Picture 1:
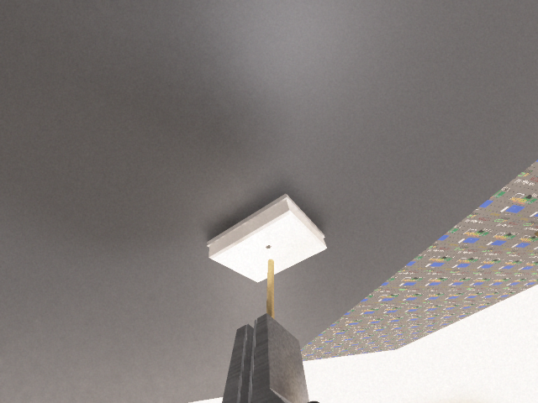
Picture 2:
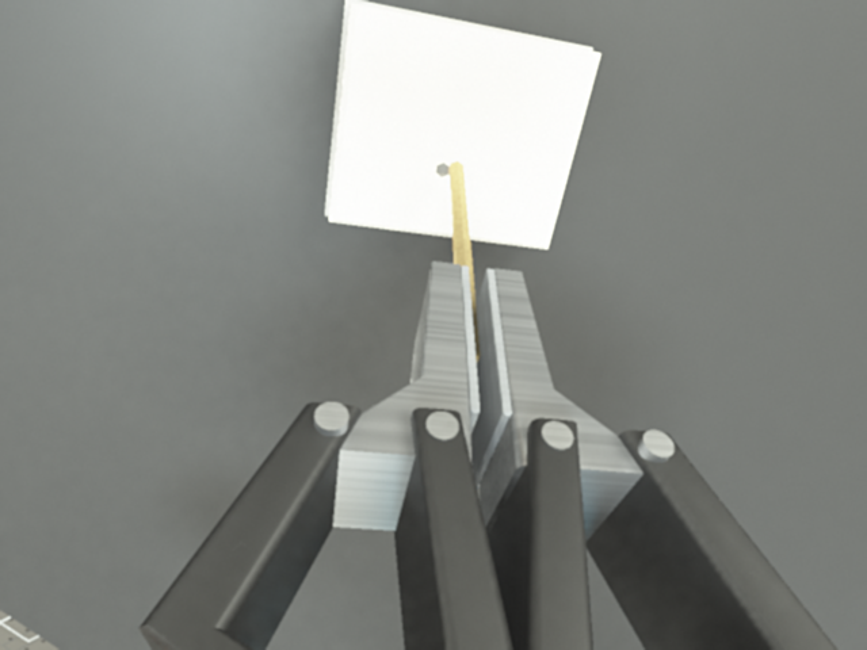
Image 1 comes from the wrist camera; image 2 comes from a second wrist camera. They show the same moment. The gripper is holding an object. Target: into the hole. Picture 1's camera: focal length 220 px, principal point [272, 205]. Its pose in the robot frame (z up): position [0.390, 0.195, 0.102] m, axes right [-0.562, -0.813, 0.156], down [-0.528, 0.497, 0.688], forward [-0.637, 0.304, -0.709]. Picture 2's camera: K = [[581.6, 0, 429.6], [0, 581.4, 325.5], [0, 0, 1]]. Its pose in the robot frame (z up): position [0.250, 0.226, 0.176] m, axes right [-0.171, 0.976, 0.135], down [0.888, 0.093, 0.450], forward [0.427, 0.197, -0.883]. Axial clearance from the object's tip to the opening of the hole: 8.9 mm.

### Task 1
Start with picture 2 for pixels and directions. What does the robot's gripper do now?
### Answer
Swing the object's rear end 7 degrees right and 20 degrees up in the image, pivoting on its tip. Roll it 2 degrees clockwise, as seen from its rear end. Move the object 0.22 cm left and 0.26 cm down in the image. Then slide it straight in.
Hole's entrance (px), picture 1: [268, 246]
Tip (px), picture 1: [270, 260]
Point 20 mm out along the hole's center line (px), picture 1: [273, 273]
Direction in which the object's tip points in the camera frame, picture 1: [0.00, -0.43, 0.90]
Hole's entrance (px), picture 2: [442, 170]
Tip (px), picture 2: [456, 166]
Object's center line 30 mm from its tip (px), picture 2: [461, 237]
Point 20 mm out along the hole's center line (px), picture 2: [455, 187]
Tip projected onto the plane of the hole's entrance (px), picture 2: [450, 160]
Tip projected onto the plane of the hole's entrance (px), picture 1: [268, 249]
